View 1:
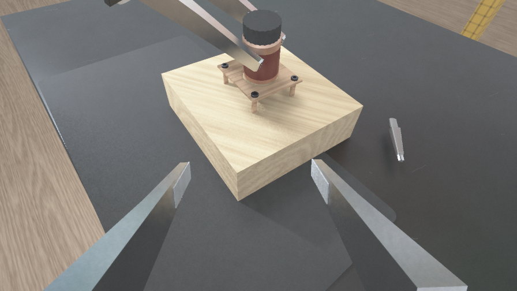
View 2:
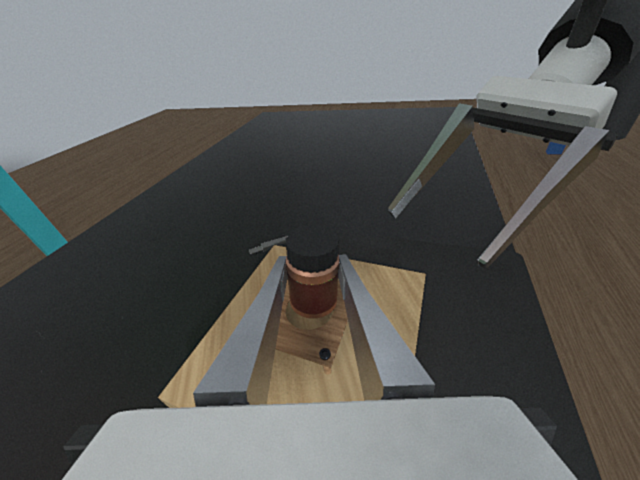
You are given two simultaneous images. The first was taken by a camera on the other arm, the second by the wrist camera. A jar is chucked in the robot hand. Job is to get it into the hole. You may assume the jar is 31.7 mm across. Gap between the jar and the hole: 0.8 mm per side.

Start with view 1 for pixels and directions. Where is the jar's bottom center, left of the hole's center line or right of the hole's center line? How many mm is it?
0.7 mm right

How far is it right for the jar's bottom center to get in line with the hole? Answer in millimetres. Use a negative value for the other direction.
-0.7

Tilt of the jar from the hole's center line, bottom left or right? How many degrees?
1° right

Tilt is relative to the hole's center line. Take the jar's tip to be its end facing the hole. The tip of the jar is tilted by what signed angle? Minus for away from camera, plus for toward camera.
-6°

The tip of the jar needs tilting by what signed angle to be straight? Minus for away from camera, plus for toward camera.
+6°

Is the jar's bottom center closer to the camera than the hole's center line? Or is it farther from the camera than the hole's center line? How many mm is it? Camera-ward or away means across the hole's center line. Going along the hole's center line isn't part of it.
4.0 mm closer

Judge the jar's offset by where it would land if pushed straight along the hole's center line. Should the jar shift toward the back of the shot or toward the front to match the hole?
Toward the back
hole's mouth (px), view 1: (260, 74)
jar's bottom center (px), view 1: (261, 74)
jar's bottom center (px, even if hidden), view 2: (313, 301)
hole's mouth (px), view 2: (309, 307)
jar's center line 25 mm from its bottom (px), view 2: (312, 274)
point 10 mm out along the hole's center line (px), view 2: (307, 297)
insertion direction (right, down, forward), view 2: [0.10, 0.77, 0.63]
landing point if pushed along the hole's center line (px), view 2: (314, 303)
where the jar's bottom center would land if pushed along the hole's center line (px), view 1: (260, 76)
